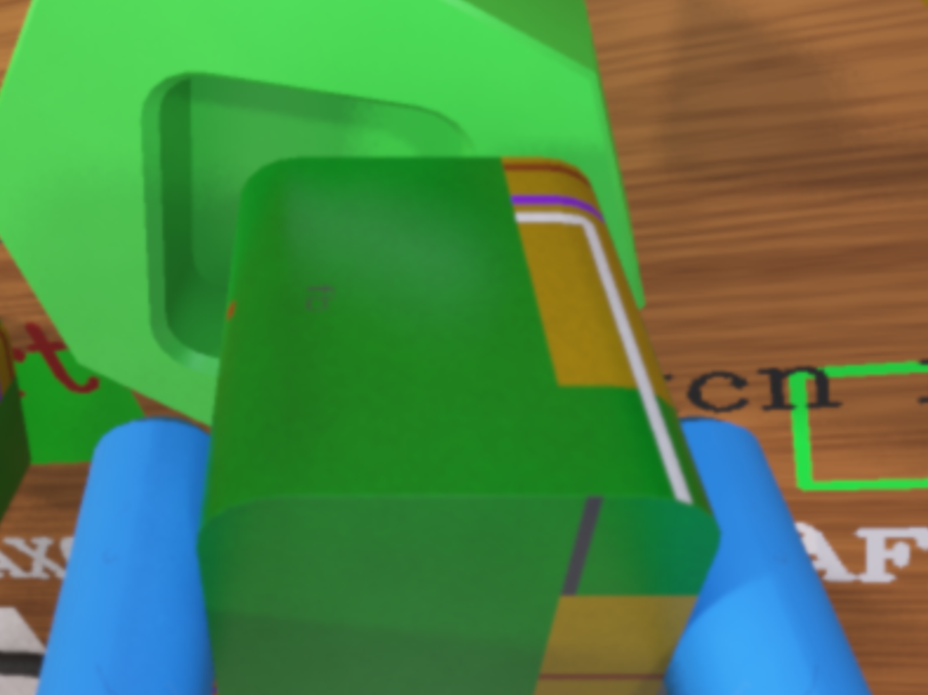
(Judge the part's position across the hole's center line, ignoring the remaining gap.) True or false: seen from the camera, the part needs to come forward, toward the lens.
False
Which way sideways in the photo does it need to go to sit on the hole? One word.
left
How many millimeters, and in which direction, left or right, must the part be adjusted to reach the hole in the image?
16.1 mm, left
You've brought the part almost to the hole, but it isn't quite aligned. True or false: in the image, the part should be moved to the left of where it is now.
True
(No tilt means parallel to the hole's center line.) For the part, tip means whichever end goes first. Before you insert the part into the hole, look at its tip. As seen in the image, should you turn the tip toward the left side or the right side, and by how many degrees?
The right side, 10 degrees
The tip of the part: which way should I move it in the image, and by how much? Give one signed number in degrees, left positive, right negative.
-10°
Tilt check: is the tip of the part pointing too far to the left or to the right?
left
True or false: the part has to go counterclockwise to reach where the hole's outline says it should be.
False.
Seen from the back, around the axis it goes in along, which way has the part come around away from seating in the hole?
Counterclockwise
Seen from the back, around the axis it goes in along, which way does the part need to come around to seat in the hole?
Clockwise
